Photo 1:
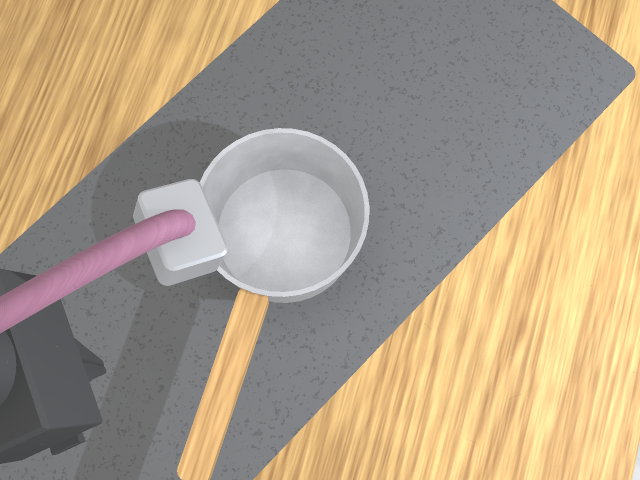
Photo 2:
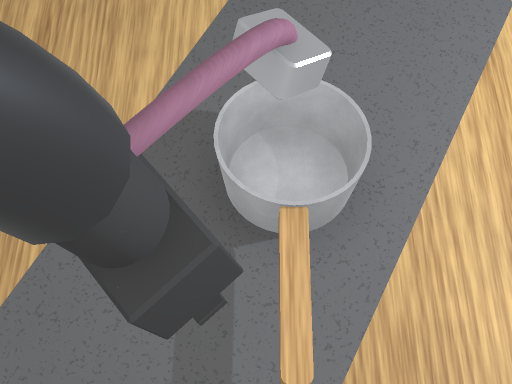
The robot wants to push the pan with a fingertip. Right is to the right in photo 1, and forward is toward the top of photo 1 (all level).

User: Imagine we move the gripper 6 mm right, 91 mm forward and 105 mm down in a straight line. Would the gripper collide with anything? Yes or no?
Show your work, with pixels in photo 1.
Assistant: Path of the gripper's tip: (99, 368) to (148, 263)
Height above the table: 120 mm to 15 mm
Nothing is in the way.
Answer: No
